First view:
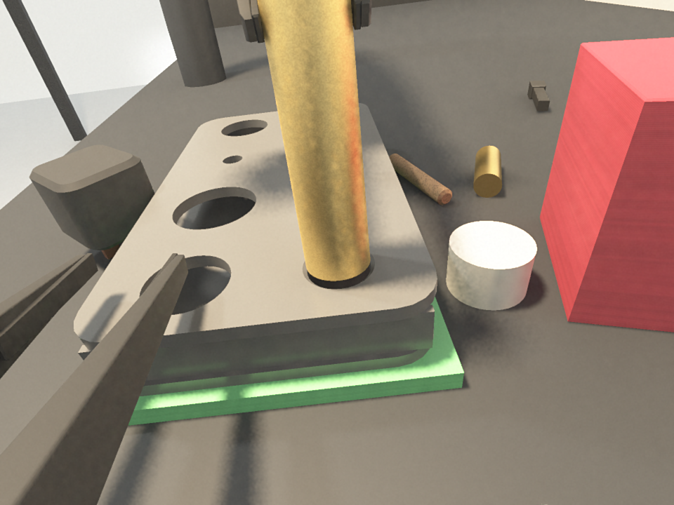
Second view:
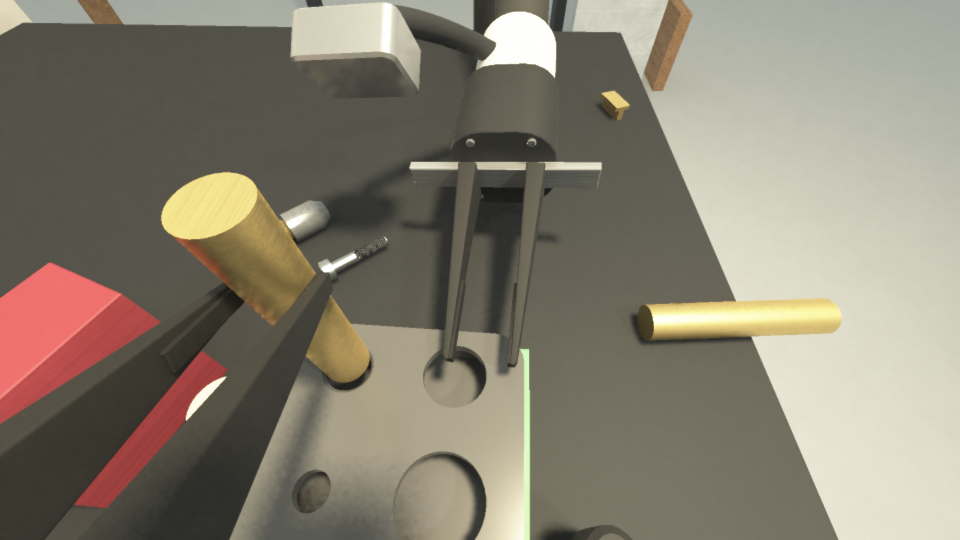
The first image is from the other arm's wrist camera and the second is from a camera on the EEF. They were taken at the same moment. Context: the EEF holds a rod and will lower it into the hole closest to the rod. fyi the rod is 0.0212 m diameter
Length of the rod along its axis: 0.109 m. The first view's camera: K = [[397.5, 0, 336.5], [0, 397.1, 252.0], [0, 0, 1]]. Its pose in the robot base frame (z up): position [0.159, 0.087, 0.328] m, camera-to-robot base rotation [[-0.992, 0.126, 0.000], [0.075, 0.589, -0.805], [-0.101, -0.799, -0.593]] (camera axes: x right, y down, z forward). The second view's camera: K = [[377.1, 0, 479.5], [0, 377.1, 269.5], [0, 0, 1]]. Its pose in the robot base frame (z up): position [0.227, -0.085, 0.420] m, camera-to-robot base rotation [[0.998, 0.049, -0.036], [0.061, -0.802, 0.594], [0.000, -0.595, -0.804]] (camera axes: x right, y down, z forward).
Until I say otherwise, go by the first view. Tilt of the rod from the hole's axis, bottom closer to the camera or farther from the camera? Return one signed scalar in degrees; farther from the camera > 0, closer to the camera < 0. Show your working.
If it were straight, the rod would be seen about 52° from end-on
It's seen about 56° from end-on
Its top leans 56 - 52 = 4° farther from the camera, so its bottom points closer to the camera
Answer: -4
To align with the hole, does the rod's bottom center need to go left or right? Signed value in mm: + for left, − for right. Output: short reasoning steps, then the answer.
Bottom at [338, 261], hole at [338, 264]
Gap along the axis ≈ 3.2 mm
Pushed straight in, it lands at [339, 268]
Its miss has a component of 0.0 px right
Scale that way ≈ 2.98 px/mm
Offset = 0.0 / 2.98 = 0.0 mm
Answer: 0.0
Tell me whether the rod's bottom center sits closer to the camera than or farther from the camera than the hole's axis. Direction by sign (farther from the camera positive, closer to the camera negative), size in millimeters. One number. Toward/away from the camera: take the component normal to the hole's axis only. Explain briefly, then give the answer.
The first view: bottom at [338, 261], hole at [338, 264]
The second view: bottom at [347, 360], hole at [348, 367]
Let g be the gap along the axis, d the offset away from the first view's camera, and s the offset to the right in the first view
s ≈ 0.0 mm
In the first view it looks 1.2 mm out along the axis: 0.79 g + 0.62 d = 1.2
In the second view it looks 2.8 mm out along the axis: 0.48 g - 0.61 d + 0.63 s = 2.8
Solving: g = 3.2 mm, d = -2.1 mm
Answer: -2.1
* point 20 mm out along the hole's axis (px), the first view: [332, 214]
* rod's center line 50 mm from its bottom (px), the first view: [317, 103]
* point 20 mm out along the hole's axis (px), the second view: [335, 349]
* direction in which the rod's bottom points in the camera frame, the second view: [0.00, 0.54, 0.84]
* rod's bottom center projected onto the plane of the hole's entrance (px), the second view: [349, 363]
